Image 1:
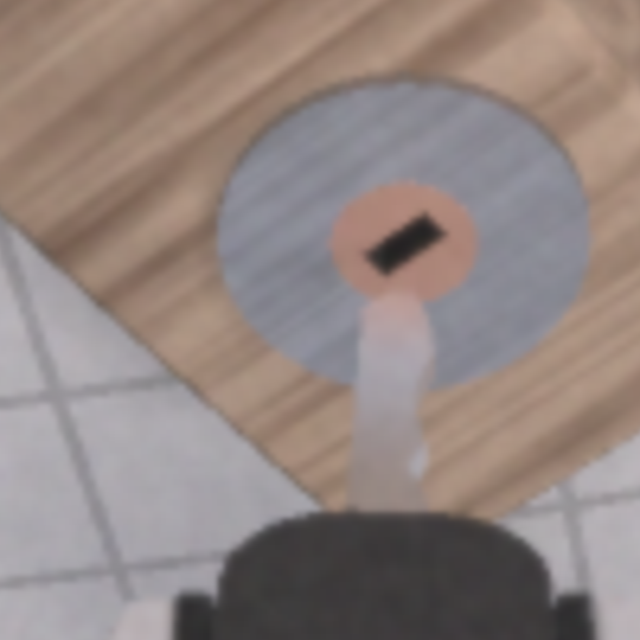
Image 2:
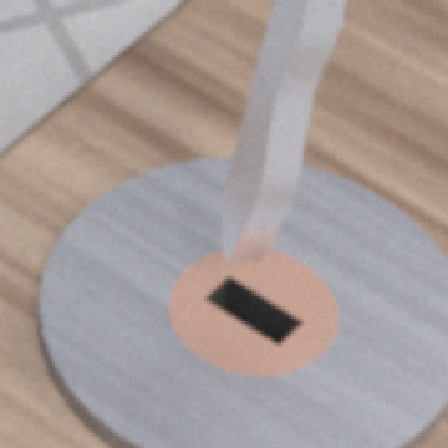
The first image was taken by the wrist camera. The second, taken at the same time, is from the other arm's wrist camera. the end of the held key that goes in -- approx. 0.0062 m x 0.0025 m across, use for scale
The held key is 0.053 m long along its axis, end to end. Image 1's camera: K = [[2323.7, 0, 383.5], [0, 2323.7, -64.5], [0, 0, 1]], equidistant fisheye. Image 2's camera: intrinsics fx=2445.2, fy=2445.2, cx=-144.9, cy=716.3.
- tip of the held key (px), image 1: (402, 303)
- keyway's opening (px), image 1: (404, 244)
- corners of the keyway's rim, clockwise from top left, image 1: (361, 254), (424, 211), (447, 235), (384, 277)
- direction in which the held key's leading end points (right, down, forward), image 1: [0.03, -0.37, 0.93]
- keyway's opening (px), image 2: (253, 310)
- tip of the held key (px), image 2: (242, 252)
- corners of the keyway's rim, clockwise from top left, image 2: (203, 299), (229, 276), (303, 322), (278, 346)
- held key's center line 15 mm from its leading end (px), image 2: (290, 85)
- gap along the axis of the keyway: 0.0061 m
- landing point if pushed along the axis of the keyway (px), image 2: (230, 311)
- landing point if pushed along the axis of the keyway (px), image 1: (401, 261)
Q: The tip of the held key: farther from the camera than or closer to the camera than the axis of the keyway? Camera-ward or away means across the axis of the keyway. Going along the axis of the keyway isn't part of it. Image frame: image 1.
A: farther
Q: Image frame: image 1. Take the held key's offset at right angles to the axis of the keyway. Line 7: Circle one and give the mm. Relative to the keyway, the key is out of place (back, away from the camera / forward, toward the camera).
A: Back, away from the camera, 1.6 mm
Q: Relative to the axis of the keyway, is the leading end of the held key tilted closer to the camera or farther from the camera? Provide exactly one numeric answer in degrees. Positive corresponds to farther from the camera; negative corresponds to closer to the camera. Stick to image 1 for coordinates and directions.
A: 5
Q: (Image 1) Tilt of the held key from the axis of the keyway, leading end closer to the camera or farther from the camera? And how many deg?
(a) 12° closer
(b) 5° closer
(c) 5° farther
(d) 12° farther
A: c
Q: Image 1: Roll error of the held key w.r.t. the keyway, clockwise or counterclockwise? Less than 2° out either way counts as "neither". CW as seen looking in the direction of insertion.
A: clockwise
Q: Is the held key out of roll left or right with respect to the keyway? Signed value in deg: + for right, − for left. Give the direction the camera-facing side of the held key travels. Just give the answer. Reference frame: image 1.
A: 40
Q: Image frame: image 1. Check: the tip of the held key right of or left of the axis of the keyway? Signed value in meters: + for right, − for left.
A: -0.0002
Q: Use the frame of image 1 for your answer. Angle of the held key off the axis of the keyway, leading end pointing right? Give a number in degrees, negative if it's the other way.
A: 2
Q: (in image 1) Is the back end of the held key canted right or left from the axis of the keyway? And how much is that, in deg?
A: left, 2°
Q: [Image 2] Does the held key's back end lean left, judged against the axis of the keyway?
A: no
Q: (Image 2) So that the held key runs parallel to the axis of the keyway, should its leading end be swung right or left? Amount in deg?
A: right, 4°
